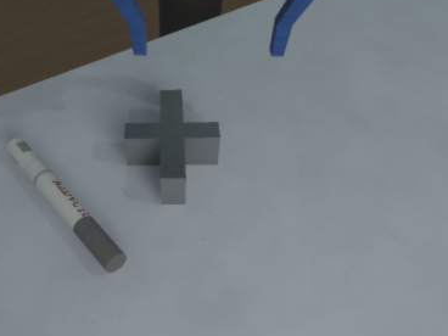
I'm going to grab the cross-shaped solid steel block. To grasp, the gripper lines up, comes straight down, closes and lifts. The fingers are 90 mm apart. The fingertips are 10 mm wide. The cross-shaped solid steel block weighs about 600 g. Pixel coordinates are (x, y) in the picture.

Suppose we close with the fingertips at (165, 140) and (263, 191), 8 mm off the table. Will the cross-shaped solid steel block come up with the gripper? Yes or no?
No
